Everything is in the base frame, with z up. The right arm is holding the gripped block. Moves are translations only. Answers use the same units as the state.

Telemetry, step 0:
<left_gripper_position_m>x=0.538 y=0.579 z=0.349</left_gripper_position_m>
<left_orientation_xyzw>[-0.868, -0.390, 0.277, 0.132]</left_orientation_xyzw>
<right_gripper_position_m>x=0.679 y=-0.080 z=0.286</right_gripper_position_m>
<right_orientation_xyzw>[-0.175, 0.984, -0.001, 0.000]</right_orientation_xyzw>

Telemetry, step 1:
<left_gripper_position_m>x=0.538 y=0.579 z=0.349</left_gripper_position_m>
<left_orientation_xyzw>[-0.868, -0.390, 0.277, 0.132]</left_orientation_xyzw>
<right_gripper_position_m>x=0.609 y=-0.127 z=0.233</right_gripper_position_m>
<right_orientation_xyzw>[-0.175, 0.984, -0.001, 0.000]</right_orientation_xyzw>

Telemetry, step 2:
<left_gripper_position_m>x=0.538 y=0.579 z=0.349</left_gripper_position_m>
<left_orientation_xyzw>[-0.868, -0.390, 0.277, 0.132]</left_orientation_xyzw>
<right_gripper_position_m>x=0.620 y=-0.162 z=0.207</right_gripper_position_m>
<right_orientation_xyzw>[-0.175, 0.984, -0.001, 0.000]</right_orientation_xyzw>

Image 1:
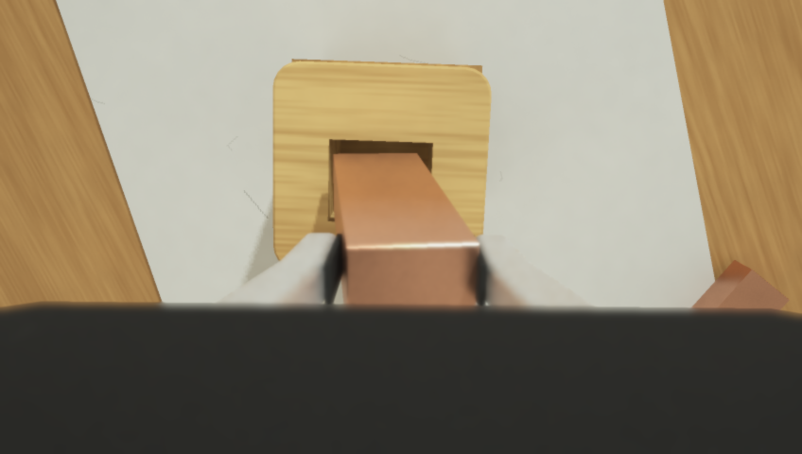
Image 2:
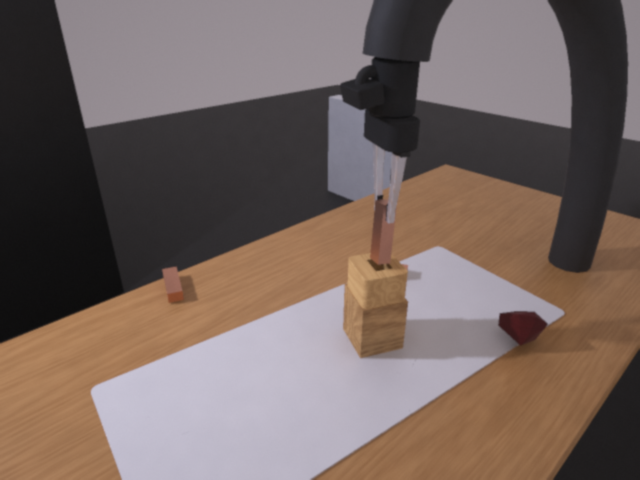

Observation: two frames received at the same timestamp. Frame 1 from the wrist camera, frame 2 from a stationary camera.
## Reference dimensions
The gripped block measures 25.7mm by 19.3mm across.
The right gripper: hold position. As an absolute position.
x=0.620 y=-0.162 z=0.207

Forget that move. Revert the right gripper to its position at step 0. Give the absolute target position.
x=0.679 y=-0.080 z=0.286
